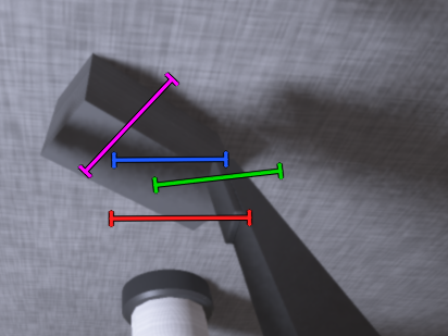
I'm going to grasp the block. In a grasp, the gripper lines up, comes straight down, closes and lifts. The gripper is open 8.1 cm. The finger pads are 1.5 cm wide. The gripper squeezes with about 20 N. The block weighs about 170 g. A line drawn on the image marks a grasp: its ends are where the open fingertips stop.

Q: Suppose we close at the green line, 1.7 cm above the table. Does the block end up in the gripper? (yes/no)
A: no
